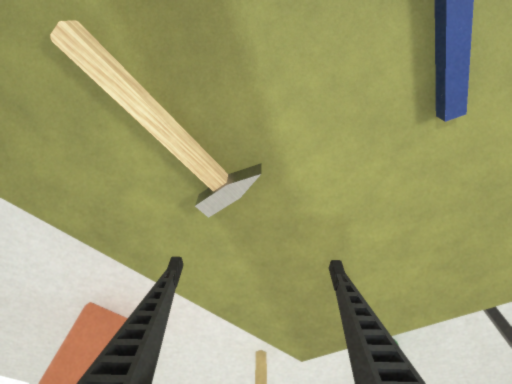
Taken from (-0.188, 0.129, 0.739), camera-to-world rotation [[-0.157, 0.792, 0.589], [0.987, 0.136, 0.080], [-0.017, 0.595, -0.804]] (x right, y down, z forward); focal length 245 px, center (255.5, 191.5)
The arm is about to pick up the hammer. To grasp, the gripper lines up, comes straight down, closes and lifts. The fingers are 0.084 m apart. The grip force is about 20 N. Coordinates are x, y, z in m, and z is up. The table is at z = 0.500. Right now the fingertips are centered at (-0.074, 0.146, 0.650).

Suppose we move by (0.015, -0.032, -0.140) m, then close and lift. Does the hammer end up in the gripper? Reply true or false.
false

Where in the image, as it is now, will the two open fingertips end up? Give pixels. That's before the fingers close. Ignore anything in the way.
(186, 157) and (265, 159)
